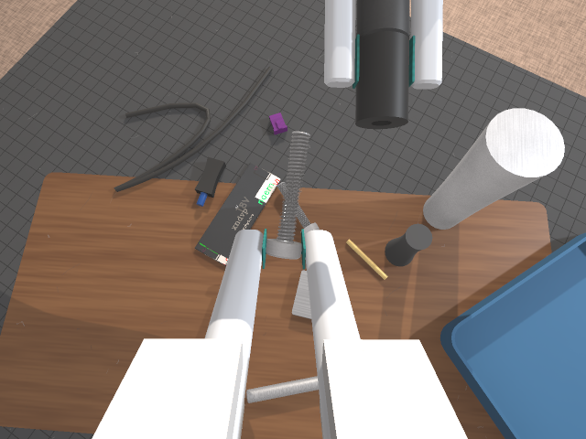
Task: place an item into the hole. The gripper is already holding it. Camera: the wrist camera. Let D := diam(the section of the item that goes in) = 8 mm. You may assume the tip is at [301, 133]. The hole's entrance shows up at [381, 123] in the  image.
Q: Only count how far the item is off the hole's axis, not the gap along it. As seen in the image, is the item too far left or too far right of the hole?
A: Too far left
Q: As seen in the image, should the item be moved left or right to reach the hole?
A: Right
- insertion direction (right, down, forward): [0.01, -1.00, 0.00]
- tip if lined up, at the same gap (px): [381, 134]
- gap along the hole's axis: 4.7 mm
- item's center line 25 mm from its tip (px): [292, 192]
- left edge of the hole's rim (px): [371, 123]
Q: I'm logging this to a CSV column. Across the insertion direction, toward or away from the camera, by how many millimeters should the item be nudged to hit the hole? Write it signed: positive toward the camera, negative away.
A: -4.4
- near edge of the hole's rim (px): [382, 120]
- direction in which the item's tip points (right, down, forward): [0.15, -0.99, -0.05]
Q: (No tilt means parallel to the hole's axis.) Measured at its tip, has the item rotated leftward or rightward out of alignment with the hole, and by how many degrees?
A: Rightward, 8.2°
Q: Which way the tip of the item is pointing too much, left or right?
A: It points too much to the right.
